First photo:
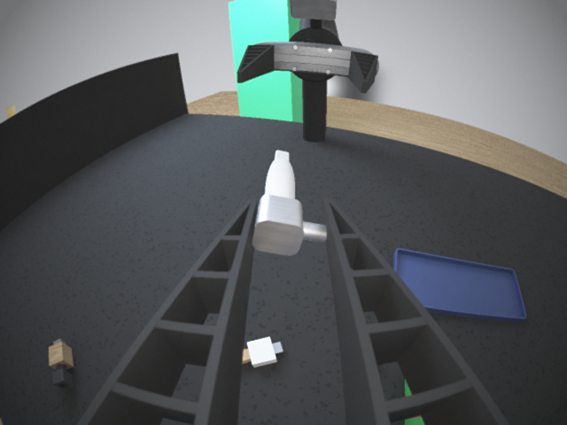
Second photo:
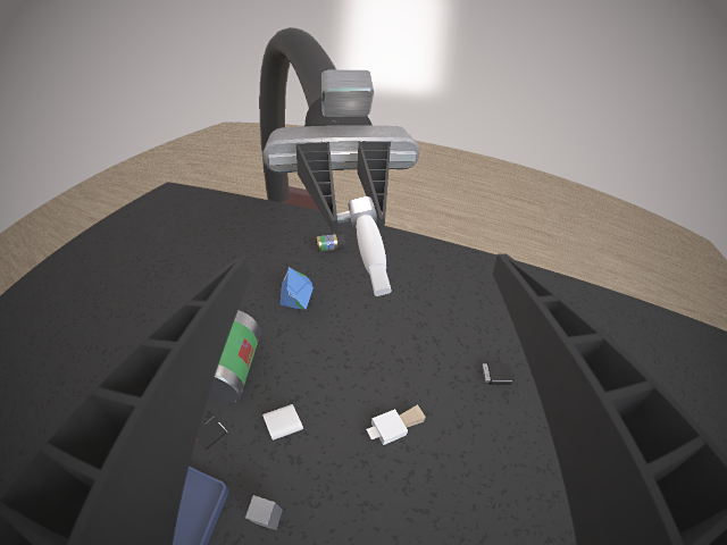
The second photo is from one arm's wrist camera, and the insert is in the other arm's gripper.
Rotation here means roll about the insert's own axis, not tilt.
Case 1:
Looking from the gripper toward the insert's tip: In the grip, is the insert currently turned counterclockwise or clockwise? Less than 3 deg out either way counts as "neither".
clockwise

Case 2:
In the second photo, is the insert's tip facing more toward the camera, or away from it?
toward
